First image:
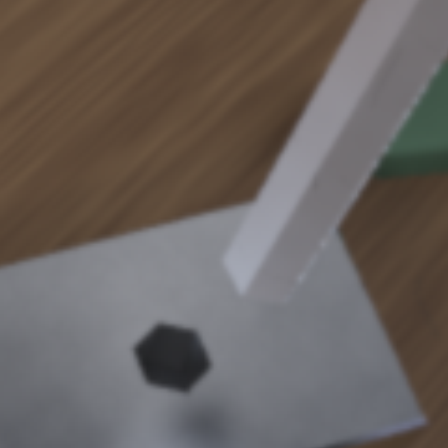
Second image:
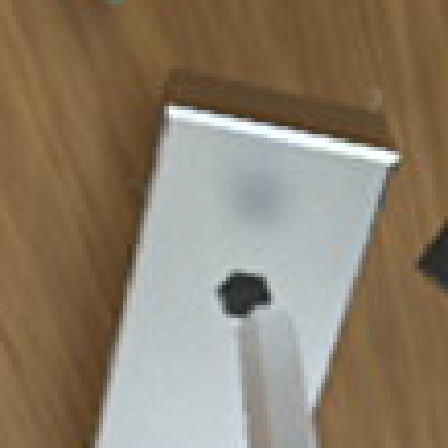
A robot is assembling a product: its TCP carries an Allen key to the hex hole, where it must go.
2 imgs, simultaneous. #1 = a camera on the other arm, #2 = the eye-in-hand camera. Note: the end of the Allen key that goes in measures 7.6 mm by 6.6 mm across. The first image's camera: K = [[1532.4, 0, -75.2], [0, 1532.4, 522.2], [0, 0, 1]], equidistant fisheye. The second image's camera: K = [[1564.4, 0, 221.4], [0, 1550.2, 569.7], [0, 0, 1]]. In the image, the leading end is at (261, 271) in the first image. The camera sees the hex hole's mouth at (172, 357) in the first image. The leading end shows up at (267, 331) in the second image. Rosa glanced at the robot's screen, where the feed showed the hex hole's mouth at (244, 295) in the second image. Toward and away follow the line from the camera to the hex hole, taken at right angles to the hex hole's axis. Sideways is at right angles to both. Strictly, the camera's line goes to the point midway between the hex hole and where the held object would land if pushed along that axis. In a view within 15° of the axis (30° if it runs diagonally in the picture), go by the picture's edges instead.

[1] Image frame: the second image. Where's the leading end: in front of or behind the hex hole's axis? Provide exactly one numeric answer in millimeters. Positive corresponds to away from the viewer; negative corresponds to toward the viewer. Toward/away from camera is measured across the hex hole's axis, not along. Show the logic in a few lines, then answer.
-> The second image: leading end at (267, 331), hex hole at (244, 295)
The first image: leading end at (261, 271), hex hole at (172, 357)
Let g be the gap along the axis, d the offset away from the second image's camera, and s the offset to the right in the second image
s ≈ 2.6 mm
In the second image it looks 4.5 mm out along the axis: 0.49 g + 0.87 d - 0.01 s = 4.5
In the first image it looks 10.0 mm out along the axis: 0.46 g - 0.74 d - 0.49 s = 10.0
Solving: g = 17.2 mm, d = -4.5 mm
So: -4.5
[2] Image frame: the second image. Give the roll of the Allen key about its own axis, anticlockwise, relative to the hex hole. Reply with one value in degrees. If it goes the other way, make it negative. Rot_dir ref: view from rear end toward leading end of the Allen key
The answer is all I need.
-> 5
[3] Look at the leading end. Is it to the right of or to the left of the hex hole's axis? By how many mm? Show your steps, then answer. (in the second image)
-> Leading end at (267, 331), hex hole at (244, 295)
Gap along the axis ≈ 17.4 mm
Pushed straight in, it lands at (262, 263)
Its miss has a component of 20.3 px to the right
Scale that way ≈ 7.68 px/mm
Offset = 20.3 / 7.68 = 2.6 mm
So: right, 2.6 mm
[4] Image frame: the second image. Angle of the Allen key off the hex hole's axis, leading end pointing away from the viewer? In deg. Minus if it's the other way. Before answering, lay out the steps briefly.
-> If it were straight, the Allen key would be seen about 31° from end-on
It's seen about 24° from end-on
Its rear end leans 31 - 24 = 7° toward the viewer, so its leading end points away from the viewer
So: 7
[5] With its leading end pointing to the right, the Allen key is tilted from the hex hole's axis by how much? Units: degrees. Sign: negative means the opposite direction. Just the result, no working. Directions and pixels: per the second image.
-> -1
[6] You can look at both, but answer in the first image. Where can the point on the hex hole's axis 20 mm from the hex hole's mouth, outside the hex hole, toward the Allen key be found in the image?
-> (209, 258)
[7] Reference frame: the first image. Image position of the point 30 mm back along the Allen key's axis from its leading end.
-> (386, 64)
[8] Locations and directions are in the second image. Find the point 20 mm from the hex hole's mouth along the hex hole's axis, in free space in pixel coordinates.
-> (248, 376)
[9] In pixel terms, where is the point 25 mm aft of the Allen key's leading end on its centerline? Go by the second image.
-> (279, 425)
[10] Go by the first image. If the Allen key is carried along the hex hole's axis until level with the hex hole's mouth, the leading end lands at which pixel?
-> (224, 355)
